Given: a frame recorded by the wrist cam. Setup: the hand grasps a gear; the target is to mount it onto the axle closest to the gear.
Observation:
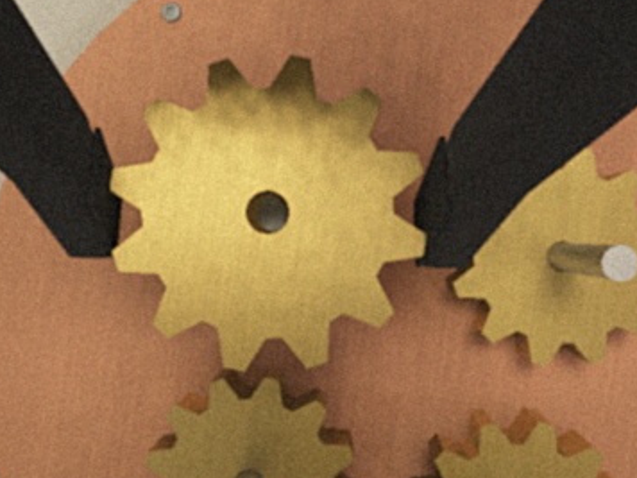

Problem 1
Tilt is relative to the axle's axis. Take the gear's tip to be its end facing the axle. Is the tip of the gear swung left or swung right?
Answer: It's swung left.
